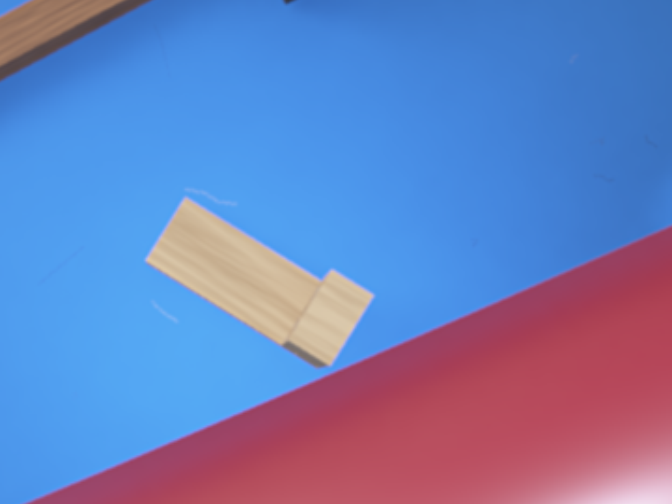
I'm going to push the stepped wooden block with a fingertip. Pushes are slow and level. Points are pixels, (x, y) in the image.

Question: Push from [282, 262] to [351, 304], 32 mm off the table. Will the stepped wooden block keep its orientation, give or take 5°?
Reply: No
